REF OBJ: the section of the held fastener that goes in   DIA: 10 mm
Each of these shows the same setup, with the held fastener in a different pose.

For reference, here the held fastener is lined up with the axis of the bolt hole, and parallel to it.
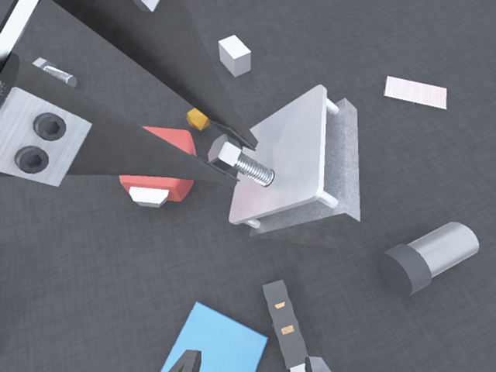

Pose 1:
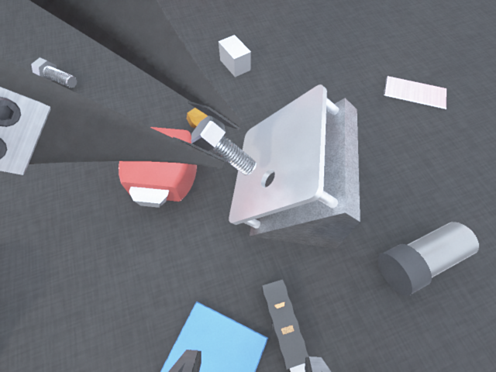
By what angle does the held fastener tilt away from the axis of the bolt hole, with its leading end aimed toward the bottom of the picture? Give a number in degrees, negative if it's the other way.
8
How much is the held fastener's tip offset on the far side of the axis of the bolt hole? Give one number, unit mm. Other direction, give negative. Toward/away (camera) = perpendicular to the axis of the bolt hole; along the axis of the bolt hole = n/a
2.5

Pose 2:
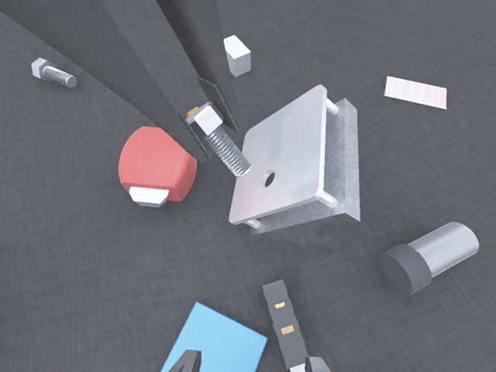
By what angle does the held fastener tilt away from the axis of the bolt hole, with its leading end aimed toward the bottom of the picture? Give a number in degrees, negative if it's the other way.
20
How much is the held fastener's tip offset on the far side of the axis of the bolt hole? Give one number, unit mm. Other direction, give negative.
-11.4

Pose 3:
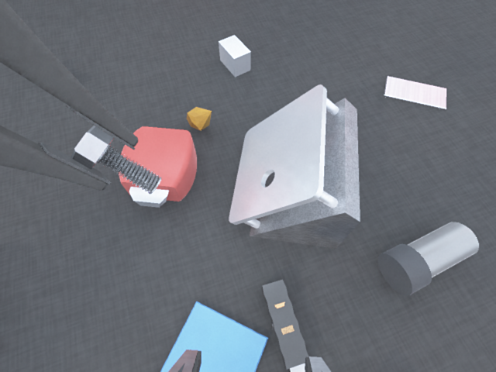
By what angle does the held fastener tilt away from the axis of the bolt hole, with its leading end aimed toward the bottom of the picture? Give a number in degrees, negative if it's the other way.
7
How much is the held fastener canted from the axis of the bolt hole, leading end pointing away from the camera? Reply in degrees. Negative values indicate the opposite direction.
-7
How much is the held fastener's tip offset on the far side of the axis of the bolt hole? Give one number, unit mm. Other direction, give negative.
0.6

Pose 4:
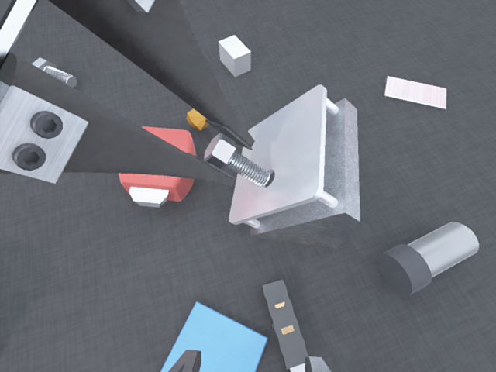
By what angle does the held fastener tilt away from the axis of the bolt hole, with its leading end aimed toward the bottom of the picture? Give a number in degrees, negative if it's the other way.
3
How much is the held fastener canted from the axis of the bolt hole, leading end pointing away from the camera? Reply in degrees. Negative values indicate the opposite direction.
-7

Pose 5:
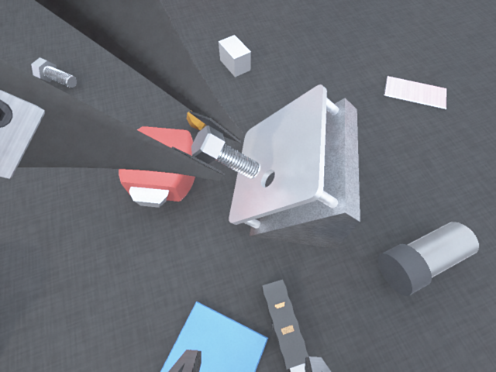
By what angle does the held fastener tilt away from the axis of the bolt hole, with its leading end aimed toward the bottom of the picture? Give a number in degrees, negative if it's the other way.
-1
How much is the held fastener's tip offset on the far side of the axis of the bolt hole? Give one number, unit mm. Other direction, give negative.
-0.2

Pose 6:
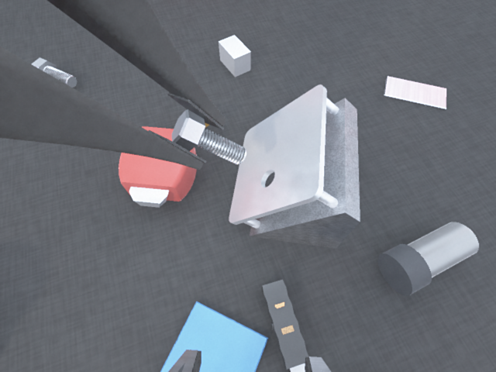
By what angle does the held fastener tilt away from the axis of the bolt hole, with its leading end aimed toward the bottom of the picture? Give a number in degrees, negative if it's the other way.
-5
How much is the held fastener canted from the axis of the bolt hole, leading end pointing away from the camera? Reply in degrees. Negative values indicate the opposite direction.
0
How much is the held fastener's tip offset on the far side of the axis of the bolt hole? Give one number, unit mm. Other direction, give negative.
-1.6
